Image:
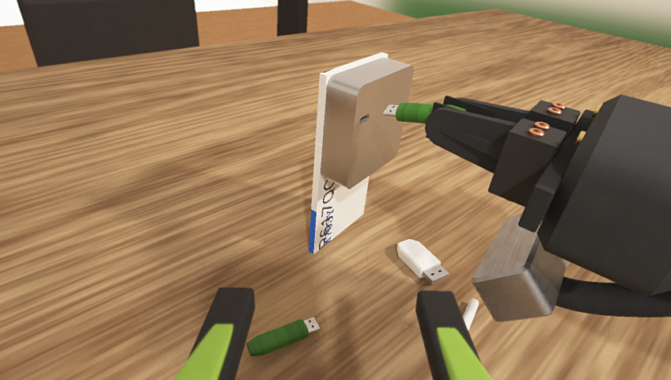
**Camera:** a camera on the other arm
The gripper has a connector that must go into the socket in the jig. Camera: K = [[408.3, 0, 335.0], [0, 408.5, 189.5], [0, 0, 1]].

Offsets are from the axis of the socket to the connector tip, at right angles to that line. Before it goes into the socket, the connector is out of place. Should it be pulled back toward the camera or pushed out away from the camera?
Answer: Pushed out
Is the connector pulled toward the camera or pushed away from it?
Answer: pulled
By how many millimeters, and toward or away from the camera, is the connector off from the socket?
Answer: 4.3 mm toward the camera.
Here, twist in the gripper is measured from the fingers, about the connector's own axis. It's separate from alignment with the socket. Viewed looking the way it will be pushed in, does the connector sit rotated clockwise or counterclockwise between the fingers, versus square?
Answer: counterclockwise
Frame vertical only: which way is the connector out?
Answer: Toward the top
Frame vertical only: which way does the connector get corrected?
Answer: Toward the bottom
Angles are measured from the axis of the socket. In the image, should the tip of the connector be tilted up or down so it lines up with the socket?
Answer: up
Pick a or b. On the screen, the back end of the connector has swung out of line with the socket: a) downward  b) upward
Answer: b
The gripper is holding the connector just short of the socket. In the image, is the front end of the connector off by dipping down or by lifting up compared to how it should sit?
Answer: down
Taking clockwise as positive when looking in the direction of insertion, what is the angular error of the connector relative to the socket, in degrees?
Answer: -16.9°
